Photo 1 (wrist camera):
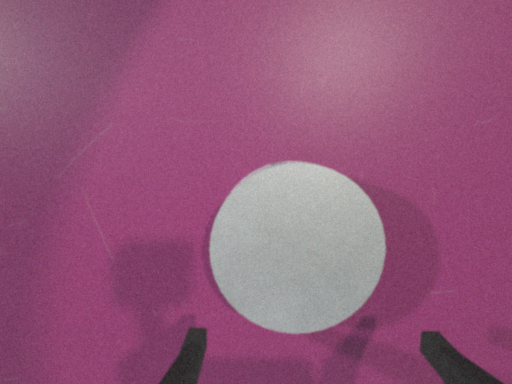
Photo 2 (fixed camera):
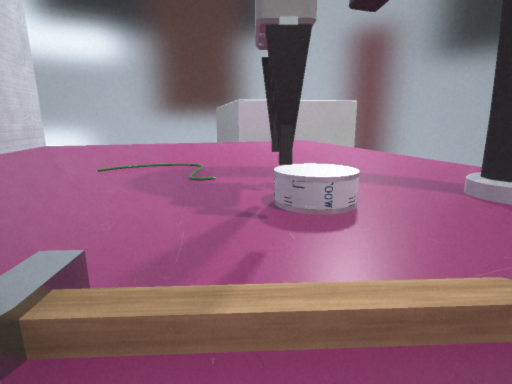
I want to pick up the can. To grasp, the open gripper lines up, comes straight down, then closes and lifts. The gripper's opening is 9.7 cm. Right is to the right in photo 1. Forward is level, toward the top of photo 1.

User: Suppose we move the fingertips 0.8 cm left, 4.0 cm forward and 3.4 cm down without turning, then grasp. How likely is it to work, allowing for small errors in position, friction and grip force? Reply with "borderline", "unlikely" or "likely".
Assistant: likely

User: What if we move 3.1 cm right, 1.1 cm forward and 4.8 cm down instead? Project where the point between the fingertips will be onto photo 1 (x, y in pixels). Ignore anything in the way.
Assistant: [352, 276]
